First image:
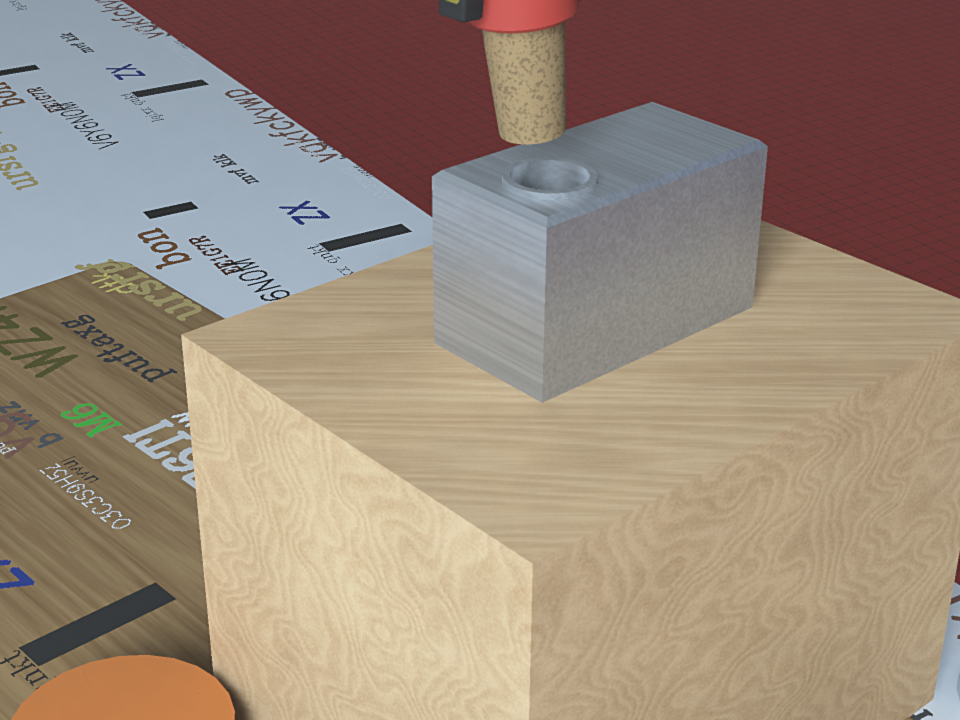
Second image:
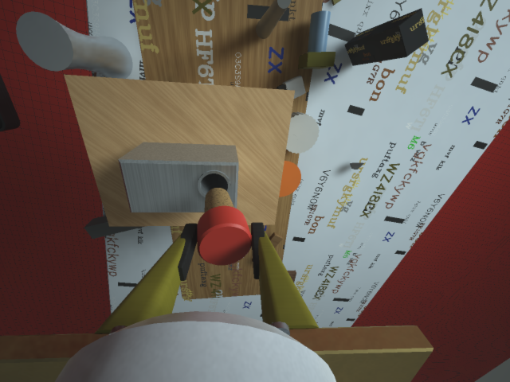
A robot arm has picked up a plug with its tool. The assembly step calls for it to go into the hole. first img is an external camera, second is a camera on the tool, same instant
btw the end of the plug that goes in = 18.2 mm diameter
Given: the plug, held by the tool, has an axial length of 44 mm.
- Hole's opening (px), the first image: (549,174)
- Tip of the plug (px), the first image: (532,129)
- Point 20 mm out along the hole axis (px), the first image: (551,92)
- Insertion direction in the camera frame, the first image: [0.00, 0.88, 0.48]
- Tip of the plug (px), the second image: (217,198)
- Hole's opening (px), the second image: (214,186)
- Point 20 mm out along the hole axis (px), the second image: (212,200)
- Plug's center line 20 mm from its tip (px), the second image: (220,216)
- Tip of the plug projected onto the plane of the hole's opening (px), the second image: (217,190)
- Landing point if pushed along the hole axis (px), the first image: (531,173)
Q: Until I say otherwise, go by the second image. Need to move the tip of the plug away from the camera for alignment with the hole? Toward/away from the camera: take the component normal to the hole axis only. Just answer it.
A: No
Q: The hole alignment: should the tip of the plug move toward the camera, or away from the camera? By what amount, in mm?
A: 3.3 mm toward
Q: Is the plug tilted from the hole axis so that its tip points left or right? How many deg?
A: 6.7° left
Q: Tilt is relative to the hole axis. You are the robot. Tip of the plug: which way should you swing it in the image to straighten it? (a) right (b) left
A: a
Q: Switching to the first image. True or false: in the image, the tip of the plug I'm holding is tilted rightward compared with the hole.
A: True
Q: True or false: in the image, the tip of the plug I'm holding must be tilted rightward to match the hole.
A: False
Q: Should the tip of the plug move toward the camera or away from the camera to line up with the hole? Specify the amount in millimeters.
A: 0.9 mm toward
